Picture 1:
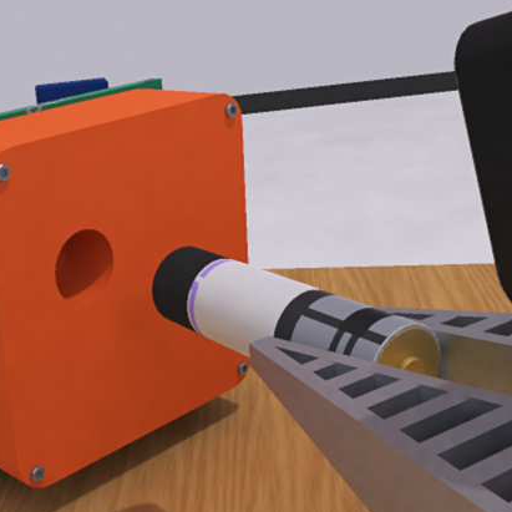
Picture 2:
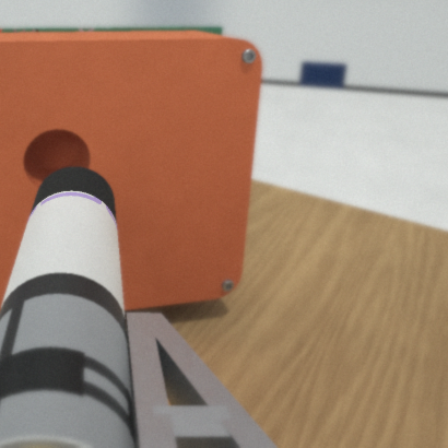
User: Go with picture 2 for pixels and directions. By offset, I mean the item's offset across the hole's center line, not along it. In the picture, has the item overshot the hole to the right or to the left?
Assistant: It has overshot to the right.
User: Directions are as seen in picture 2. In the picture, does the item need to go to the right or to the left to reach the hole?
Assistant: It needs to go to the left.
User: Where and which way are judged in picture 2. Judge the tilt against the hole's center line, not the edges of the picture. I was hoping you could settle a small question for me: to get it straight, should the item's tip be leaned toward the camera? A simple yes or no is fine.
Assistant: Yes
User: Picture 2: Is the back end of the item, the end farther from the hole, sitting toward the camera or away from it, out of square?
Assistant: Toward the camera
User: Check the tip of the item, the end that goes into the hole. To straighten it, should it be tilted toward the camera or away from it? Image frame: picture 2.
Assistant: Toward the camera
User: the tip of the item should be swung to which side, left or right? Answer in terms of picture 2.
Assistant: left
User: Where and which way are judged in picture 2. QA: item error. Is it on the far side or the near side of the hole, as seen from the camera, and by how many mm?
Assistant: Near side, 1.9 mm
